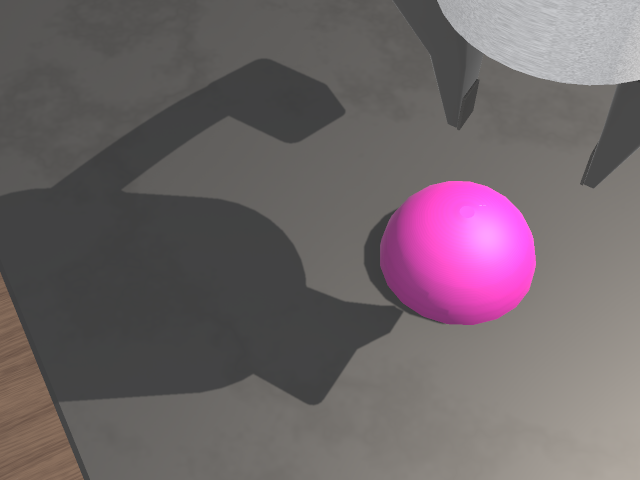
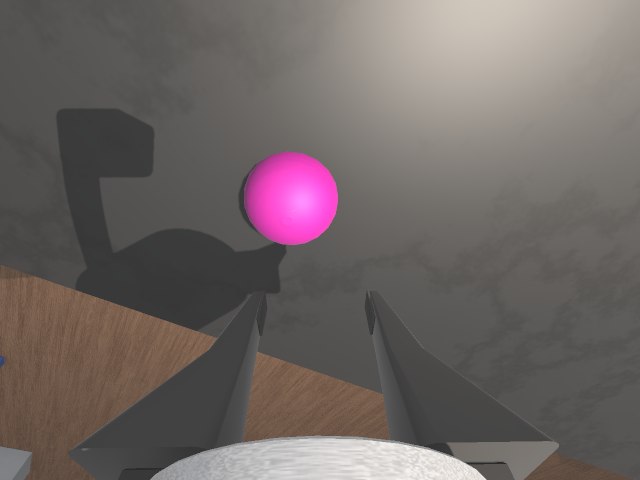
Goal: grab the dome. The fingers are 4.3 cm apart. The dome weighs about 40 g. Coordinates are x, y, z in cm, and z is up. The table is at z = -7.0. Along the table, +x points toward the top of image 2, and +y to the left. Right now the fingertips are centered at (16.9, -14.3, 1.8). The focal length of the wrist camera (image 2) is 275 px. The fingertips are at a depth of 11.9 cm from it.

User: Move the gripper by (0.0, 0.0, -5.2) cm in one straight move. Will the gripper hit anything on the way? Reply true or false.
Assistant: false

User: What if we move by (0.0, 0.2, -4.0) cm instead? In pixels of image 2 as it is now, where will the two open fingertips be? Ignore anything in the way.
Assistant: (272, 247) and (350, 246)

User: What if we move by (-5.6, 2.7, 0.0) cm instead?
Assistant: (228, 374) and (307, 373)

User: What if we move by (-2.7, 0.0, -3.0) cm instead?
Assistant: (279, 295) and (353, 295)

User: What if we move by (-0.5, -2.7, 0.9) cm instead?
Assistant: (329, 321) and (431, 320)

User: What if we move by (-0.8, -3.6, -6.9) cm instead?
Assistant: (338, 232) and (403, 231)

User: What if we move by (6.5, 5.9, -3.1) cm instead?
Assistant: (111, 127) and (220, 127)

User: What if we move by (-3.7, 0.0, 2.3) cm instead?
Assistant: (267, 398) and (366, 397)

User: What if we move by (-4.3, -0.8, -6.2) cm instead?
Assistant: (297, 280) and (358, 279)
